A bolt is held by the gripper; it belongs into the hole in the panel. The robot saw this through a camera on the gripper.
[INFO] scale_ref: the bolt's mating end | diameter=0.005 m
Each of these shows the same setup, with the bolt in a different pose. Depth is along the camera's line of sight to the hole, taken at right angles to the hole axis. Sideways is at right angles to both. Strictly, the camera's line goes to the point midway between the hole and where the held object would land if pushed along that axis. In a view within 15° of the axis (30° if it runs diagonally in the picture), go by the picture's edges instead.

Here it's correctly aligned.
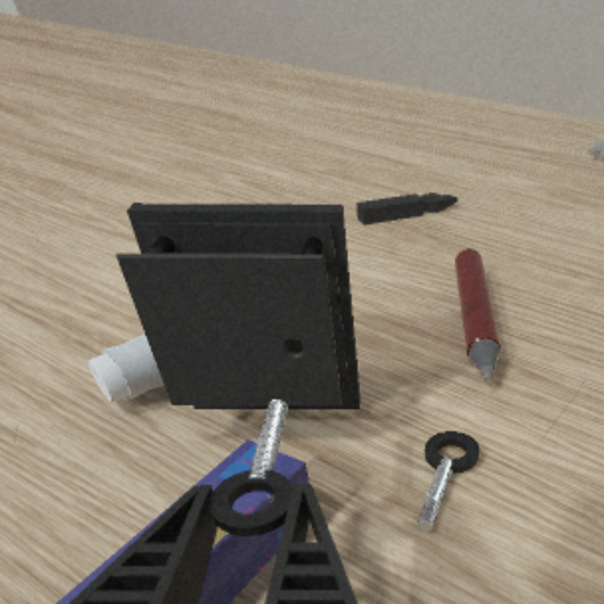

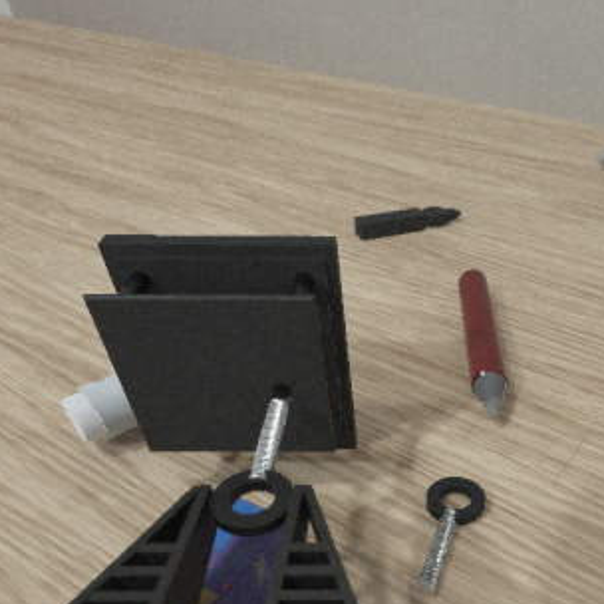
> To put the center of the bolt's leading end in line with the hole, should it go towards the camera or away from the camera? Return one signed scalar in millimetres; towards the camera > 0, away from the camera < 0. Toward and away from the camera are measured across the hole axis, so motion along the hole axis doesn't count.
0.0
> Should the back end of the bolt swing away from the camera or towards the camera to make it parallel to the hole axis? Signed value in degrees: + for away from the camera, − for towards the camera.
0
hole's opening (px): (282, 393)

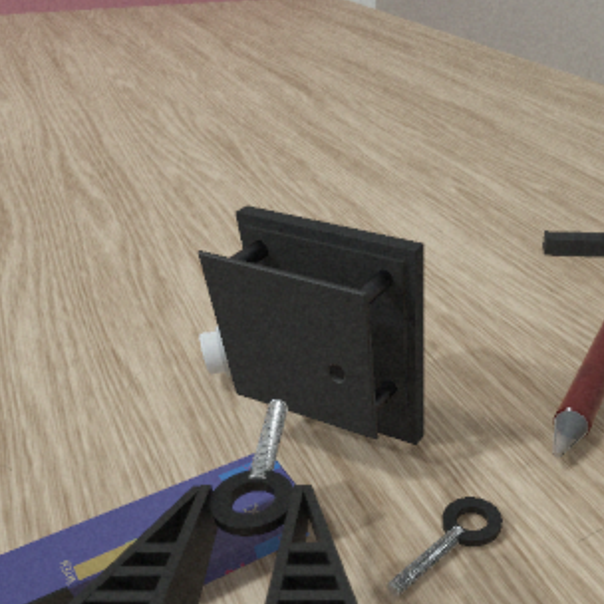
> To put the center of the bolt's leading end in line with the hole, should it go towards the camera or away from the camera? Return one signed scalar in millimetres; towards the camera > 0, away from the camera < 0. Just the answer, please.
-1.9
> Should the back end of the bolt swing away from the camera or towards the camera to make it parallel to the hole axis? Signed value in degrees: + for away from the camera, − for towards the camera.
19
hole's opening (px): (336, 373)

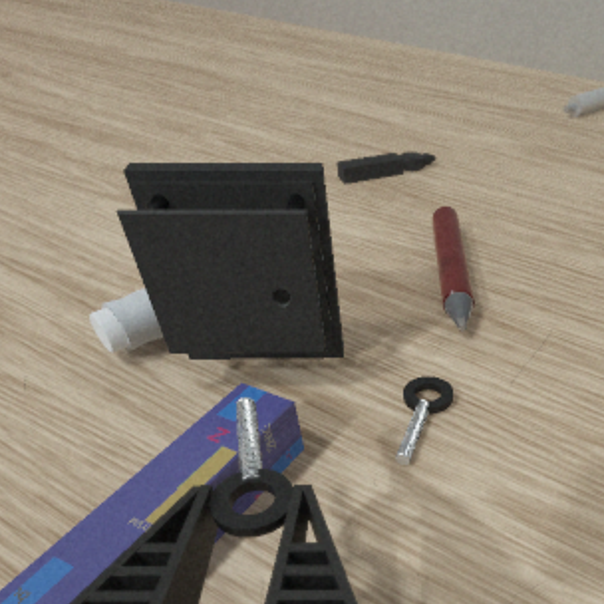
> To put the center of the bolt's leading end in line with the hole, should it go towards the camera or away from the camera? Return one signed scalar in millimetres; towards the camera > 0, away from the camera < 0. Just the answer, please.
-1.7
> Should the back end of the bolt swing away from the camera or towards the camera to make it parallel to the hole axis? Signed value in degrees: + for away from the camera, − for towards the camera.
5
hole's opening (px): (281, 297)

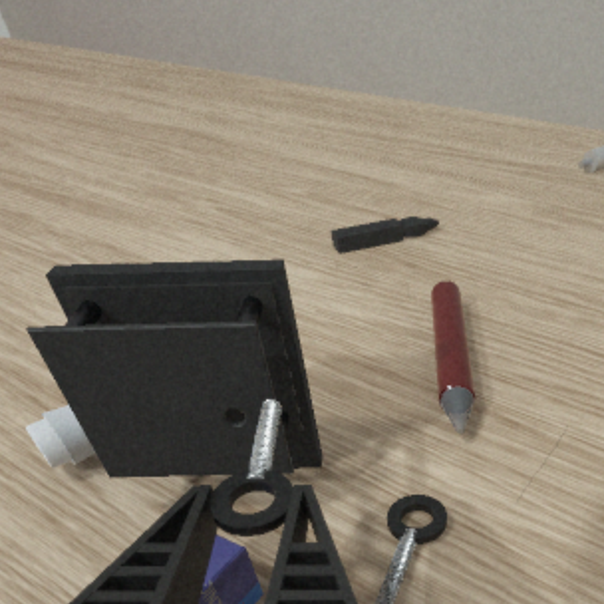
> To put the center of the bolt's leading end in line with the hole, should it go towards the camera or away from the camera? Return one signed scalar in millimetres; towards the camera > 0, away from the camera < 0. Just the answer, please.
-8.2
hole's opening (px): (234, 417)

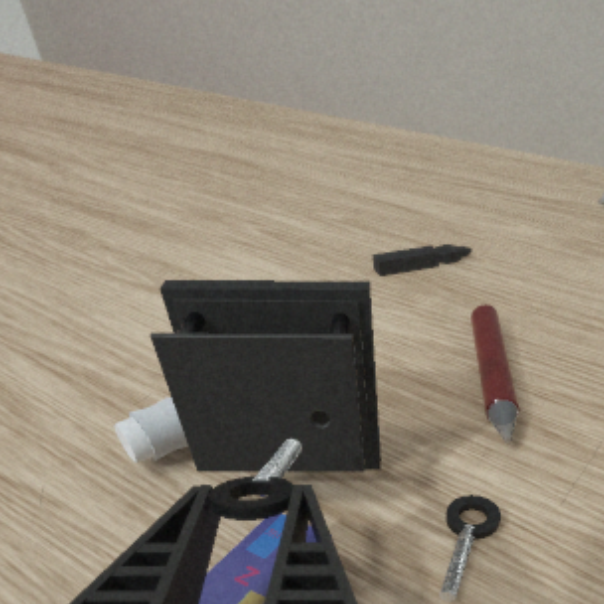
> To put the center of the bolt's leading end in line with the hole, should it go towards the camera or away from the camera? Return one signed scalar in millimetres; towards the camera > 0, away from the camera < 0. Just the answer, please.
-1.6
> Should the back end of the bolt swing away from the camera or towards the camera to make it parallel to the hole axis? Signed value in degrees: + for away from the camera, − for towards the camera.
18
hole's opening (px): (320, 419)
